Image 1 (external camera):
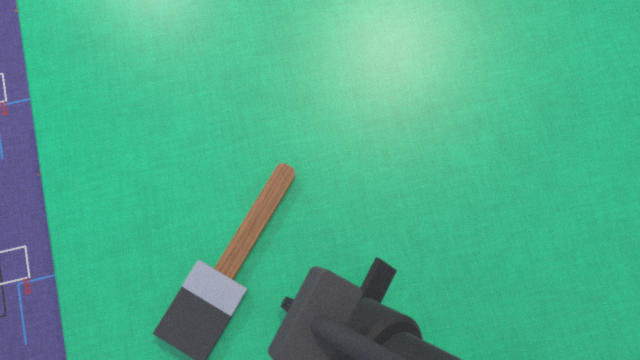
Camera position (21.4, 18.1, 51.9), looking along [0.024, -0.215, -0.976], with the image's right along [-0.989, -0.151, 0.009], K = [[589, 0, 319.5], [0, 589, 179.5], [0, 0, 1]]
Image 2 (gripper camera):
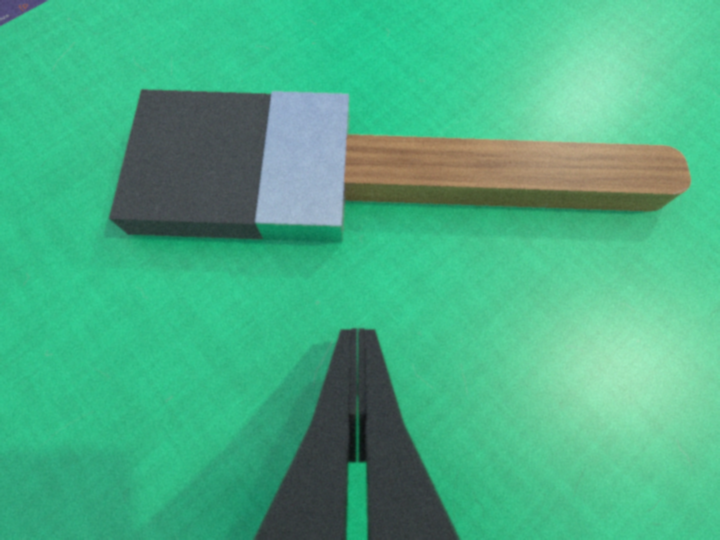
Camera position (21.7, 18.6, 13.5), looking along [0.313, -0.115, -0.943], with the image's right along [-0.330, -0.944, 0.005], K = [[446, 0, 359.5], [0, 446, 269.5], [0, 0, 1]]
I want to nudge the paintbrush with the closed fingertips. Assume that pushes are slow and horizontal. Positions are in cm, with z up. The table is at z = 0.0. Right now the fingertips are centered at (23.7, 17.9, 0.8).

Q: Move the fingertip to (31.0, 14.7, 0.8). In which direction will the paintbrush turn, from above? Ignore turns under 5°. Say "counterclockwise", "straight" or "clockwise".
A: counterclockwise
